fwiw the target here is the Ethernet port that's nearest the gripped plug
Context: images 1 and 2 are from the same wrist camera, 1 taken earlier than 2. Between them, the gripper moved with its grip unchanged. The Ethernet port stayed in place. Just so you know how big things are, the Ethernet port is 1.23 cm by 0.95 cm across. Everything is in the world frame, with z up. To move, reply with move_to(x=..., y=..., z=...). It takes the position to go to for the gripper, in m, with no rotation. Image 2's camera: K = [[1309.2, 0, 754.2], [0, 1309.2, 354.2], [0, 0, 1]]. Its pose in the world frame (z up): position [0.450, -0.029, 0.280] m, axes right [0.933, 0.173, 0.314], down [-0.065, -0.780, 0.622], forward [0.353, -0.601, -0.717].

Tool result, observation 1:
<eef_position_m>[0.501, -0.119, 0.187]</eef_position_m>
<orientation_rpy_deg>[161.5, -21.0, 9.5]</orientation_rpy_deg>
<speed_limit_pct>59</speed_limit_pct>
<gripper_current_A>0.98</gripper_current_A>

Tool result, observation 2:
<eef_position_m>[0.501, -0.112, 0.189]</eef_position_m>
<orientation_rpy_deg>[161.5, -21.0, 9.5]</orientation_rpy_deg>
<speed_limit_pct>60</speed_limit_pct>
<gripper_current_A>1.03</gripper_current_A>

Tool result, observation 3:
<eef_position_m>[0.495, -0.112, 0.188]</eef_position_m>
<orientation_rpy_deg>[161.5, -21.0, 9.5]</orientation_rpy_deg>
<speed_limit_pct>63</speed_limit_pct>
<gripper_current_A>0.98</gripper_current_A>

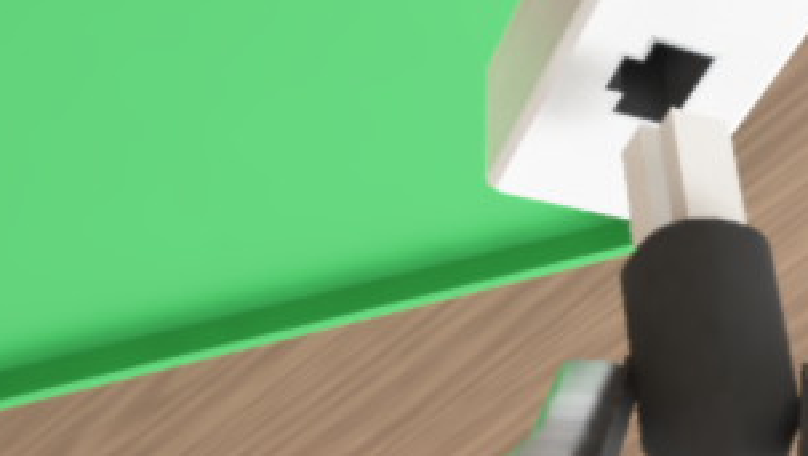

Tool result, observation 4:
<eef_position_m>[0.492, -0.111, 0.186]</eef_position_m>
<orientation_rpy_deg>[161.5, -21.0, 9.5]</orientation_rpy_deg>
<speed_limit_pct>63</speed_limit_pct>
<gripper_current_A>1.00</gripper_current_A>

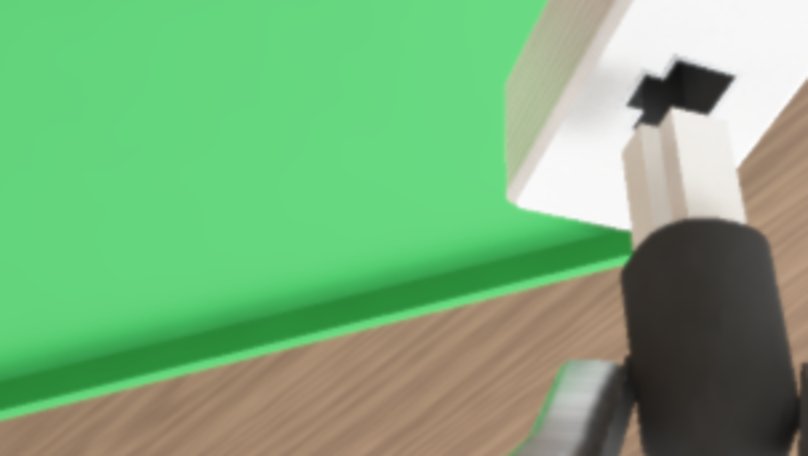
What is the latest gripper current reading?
1.00 A
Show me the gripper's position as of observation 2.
[0.501, -0.112, 0.189]
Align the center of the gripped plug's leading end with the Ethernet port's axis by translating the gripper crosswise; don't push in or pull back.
move_to(x=0.493, y=-0.111, z=0.186)
